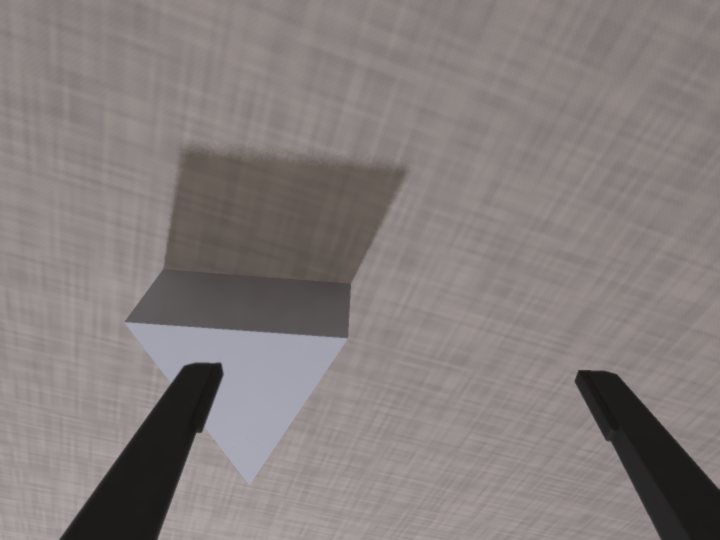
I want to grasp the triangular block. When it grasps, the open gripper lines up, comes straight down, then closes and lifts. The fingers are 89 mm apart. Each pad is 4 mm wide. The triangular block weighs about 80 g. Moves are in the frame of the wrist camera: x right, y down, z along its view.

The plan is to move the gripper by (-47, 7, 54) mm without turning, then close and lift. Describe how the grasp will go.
It's held firmly, and lifts cleanly.

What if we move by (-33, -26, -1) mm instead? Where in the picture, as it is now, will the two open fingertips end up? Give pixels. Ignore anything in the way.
(90, 264) and (446, 270)

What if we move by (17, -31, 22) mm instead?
(301, 249) and (596, 254)
